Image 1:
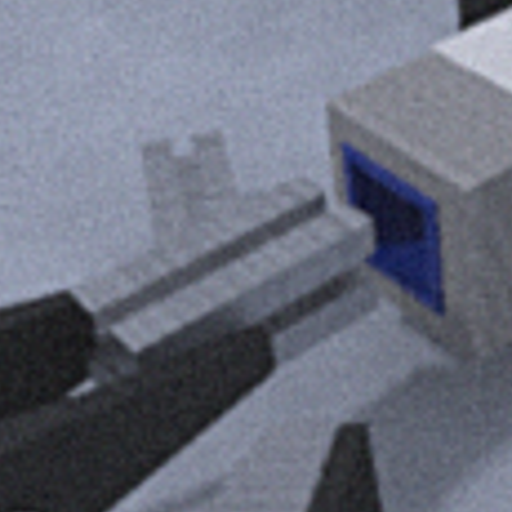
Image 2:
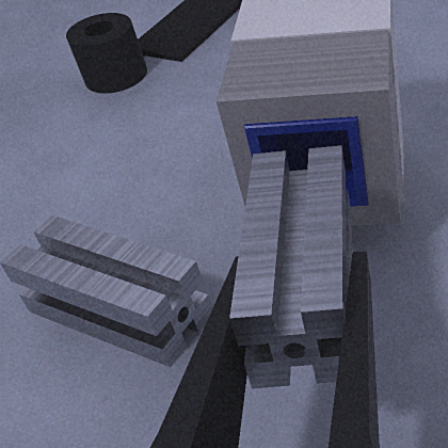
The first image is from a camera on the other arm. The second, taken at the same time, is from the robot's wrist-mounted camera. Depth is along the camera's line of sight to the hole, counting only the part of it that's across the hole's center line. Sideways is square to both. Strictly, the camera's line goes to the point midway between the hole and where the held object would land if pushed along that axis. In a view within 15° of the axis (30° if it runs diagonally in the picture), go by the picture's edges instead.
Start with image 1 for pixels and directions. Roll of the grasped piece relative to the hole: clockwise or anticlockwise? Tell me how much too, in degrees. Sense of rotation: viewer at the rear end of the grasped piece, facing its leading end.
0°

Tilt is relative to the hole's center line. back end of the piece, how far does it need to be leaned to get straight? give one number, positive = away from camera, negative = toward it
+4°

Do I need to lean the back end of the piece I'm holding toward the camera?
No.

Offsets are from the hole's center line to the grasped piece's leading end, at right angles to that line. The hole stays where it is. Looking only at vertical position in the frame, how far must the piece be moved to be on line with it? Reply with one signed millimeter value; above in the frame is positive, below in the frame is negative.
-3.1 mm

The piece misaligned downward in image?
No

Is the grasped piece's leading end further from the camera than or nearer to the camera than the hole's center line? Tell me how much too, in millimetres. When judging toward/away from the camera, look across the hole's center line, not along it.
nearer, 3.6 mm
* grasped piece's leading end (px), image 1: (338, 241)
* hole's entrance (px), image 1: (389, 231)
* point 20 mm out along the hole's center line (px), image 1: (306, 278)
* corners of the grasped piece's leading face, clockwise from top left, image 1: (299, 173), (372, 219), (378, 307), (307, 260)
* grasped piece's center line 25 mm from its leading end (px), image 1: (230, 301)
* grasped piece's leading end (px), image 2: (303, 185)
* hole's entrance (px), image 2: (308, 168)
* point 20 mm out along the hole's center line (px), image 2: (302, 222)
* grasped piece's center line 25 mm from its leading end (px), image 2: (300, 258)
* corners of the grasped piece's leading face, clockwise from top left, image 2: (252, 153), (341, 145), (351, 214), (269, 222)
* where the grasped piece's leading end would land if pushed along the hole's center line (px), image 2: (307, 153)
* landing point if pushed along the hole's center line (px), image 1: (389, 212)
